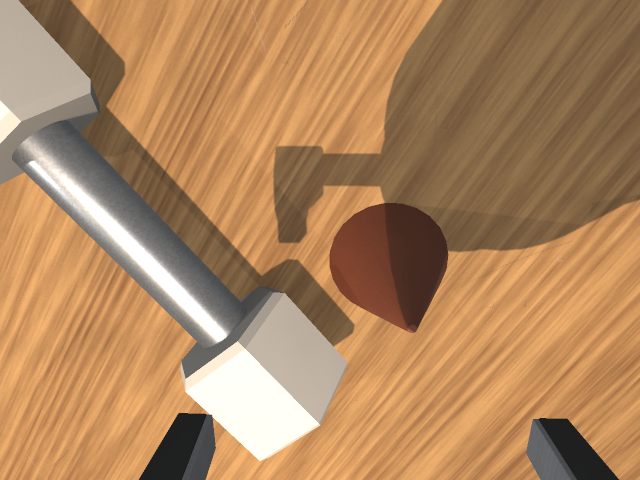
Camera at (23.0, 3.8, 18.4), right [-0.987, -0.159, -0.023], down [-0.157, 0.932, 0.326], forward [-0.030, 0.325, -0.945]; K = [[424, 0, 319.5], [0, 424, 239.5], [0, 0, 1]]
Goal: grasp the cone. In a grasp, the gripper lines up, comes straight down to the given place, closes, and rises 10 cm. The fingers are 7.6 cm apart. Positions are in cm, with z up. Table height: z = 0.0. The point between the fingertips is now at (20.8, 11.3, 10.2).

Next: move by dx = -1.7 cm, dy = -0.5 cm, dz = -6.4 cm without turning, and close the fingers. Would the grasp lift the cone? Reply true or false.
true
